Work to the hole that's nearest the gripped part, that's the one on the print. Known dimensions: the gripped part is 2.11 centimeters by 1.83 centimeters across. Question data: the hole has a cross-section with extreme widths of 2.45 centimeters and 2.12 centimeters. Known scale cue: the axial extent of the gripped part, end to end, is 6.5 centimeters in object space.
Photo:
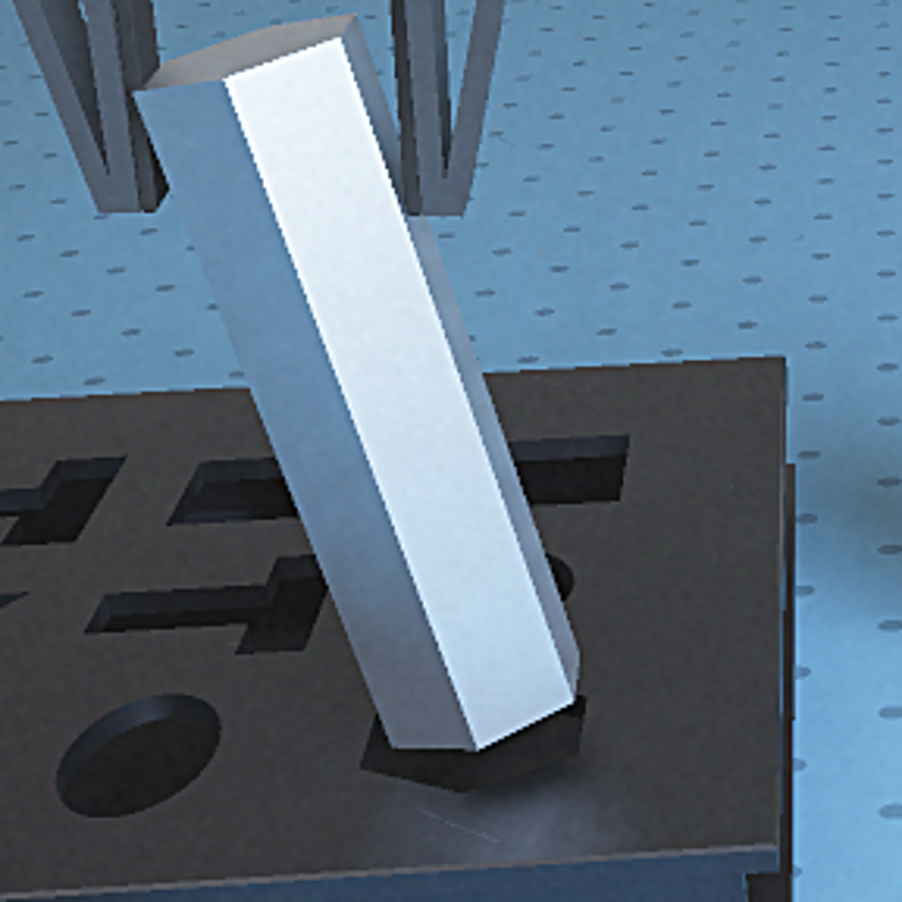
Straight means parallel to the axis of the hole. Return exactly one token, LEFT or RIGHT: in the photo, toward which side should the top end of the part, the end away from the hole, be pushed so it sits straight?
RIGHT
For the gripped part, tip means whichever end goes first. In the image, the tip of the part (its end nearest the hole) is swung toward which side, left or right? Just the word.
right
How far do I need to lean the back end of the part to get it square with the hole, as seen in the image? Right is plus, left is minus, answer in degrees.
11°
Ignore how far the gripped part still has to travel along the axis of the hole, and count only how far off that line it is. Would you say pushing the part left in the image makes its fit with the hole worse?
No
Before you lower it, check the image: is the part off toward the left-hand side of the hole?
No
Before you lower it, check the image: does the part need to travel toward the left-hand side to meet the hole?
Yes
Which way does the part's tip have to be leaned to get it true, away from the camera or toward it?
Away
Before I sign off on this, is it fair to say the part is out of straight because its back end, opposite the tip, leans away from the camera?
Yes
